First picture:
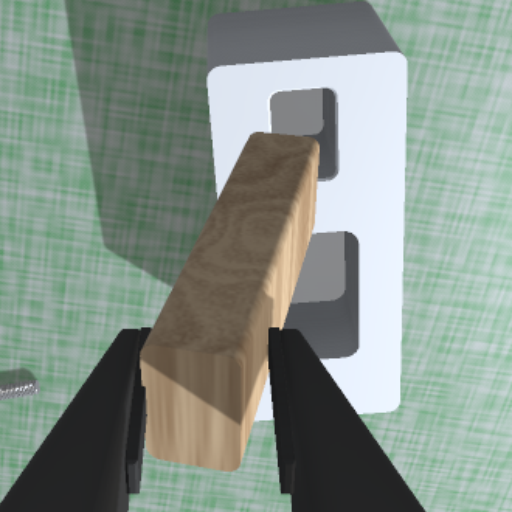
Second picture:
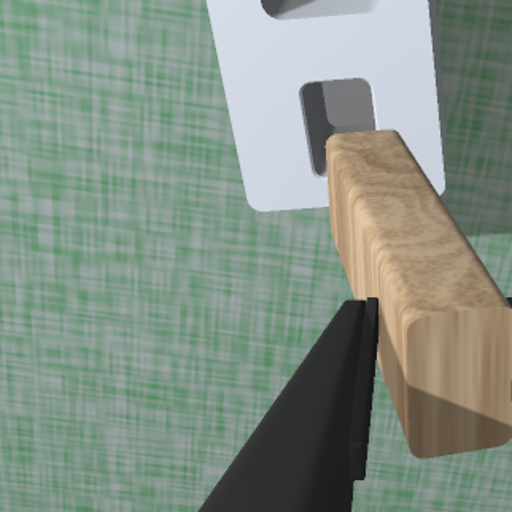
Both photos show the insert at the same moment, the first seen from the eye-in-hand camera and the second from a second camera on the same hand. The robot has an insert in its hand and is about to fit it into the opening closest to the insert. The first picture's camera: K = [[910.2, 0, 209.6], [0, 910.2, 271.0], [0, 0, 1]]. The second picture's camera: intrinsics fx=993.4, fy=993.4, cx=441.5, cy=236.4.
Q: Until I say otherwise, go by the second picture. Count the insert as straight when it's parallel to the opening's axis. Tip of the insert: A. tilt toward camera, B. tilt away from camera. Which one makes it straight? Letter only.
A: A
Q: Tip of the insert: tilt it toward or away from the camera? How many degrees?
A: Toward, 7.2°
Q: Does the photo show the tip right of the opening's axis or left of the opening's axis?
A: Right
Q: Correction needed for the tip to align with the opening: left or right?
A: Left
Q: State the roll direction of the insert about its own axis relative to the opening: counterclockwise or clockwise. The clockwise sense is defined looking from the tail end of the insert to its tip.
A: Clockwise
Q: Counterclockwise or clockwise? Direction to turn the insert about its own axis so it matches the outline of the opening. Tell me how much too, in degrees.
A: Counterclockwise, 4.9°
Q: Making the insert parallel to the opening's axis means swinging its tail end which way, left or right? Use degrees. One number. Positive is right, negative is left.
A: -13.1
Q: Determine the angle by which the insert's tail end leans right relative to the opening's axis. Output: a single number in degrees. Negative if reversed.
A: 13.1
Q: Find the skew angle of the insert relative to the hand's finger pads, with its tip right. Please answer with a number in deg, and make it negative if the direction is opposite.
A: -14.3
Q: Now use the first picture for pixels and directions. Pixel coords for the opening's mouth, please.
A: [303, 136]
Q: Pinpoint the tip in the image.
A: [281, 183]
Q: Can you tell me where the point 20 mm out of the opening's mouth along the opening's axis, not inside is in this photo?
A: [312, 171]
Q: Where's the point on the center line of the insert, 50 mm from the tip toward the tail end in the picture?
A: [224, 328]
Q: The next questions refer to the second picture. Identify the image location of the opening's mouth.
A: [341, 130]
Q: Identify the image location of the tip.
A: [365, 185]
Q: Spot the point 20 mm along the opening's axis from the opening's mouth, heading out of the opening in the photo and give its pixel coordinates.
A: [332, 171]
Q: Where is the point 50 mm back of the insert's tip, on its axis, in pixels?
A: [426, 311]
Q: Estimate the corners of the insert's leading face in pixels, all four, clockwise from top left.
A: [324, 135], [400, 128], [403, 232], [331, 240]
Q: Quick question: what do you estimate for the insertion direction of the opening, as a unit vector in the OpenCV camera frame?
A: [0.00, -0.49, 0.87]
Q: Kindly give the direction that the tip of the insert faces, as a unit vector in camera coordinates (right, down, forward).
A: [-0.25, -0.41, 0.88]
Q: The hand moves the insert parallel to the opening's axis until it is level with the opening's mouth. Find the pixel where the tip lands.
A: [373, 130]
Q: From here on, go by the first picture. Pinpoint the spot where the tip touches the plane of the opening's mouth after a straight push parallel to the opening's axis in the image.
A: [274, 136]
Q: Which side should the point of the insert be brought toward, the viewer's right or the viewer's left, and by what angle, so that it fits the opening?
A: The viewer's left, 14.9°
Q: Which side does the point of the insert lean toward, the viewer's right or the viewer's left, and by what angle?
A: The viewer's right, 14.9°
